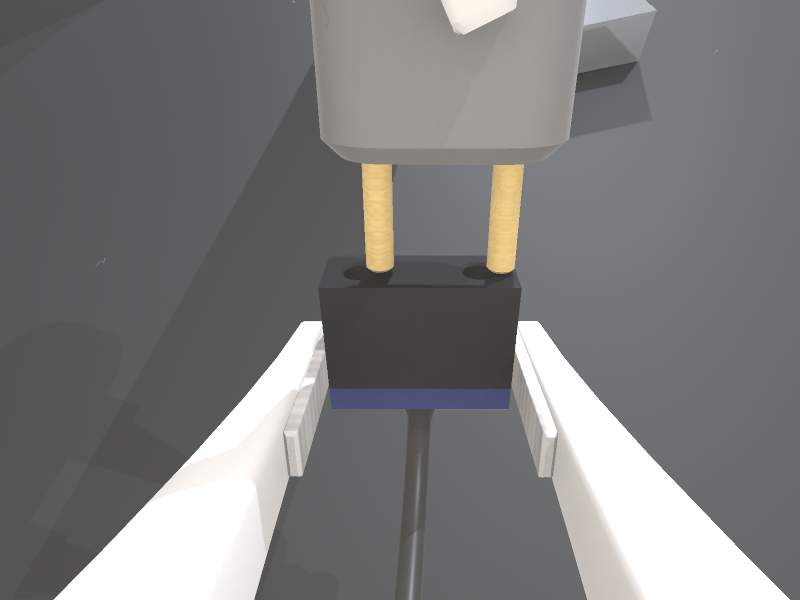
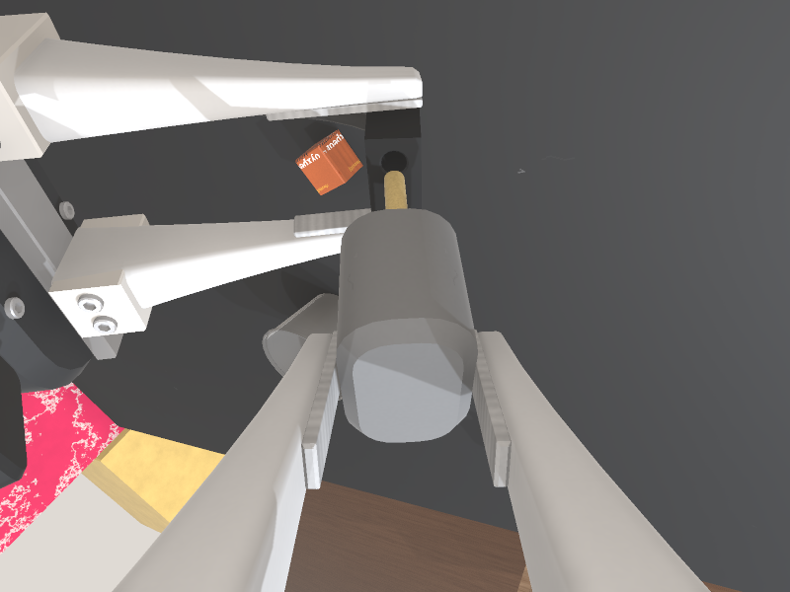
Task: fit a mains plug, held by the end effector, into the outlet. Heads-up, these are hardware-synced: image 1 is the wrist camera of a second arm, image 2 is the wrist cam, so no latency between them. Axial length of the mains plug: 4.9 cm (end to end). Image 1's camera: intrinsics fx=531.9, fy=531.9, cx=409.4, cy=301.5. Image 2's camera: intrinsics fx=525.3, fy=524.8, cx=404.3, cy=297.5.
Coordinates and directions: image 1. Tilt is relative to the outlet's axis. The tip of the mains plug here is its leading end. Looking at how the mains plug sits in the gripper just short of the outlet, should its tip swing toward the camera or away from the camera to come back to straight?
Its tip should swing 3° away from the camera.
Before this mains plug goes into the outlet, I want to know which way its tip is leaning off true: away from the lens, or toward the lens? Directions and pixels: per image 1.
Toward the lens
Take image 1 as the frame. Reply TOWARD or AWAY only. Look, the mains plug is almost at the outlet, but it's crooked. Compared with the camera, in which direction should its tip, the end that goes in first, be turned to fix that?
AWAY
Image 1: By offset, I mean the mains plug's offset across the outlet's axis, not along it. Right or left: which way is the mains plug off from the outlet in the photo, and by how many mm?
Right, 3.2 mm
